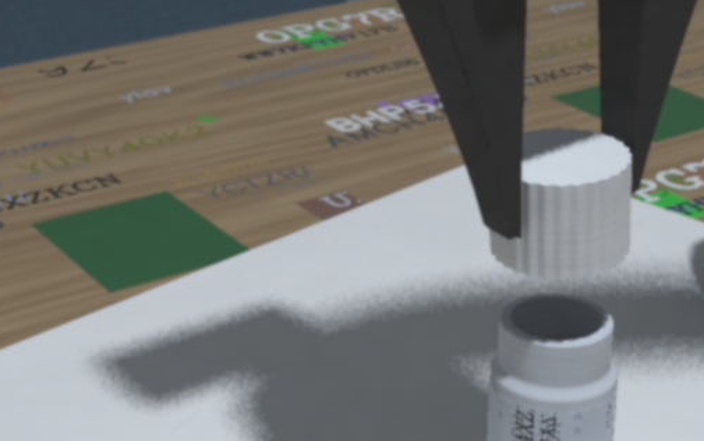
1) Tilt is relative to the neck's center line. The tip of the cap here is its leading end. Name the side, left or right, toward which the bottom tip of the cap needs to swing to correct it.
left

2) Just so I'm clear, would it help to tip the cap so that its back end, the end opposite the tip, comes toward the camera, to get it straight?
No

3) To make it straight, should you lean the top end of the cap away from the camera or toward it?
away

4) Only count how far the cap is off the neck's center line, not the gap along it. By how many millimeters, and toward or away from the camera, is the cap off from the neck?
1.6 mm toward the camera.
